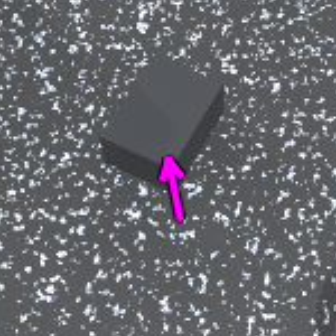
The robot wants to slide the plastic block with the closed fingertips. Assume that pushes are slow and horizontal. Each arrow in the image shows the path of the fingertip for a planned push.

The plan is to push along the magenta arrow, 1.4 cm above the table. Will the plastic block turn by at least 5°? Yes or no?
No
